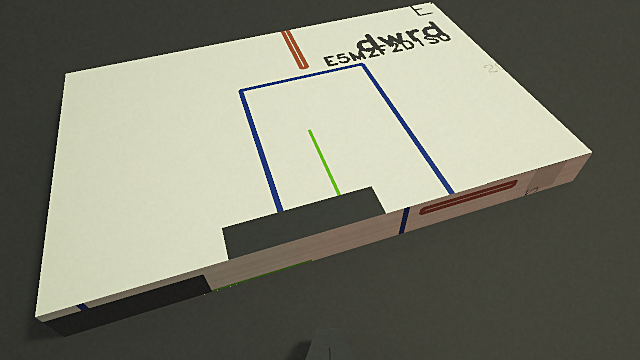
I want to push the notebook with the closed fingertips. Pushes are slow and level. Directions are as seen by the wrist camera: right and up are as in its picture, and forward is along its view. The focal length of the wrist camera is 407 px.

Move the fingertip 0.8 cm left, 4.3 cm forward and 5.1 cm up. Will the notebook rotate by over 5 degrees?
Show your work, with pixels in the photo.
The push goes from (329, 339) to (303, 135).
In the photo, it goes mostly up.
The center of mass is at (299, 123).
The push's line passes through the center of mass.
Pushing up, through the center of mass, slides it with almost no turn.
Answer: No

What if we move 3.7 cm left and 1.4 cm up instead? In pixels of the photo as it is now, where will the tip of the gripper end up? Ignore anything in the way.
(166, 279)

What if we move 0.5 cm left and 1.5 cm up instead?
(309, 274)

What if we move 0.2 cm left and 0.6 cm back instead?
(322, 349)
